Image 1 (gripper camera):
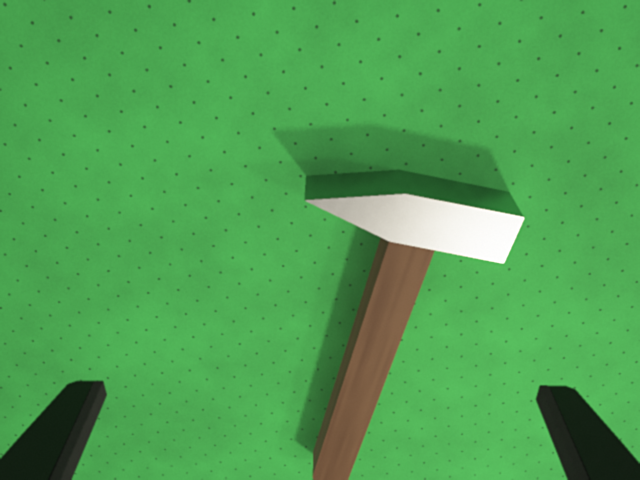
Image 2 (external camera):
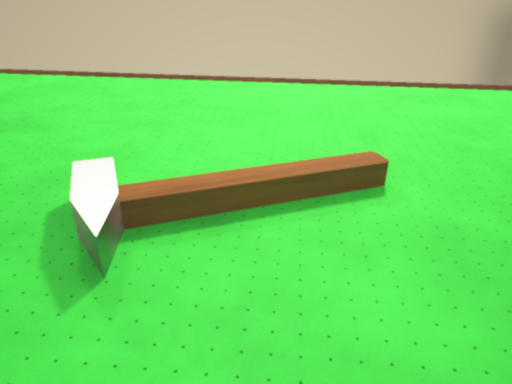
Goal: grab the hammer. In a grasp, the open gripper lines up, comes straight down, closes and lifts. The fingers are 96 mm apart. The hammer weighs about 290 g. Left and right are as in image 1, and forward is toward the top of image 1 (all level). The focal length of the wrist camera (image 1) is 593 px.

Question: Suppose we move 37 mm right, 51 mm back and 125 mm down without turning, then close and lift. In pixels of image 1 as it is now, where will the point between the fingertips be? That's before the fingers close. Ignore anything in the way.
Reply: (406, 263)

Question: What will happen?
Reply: It's held firmly, and lifts cleanly.
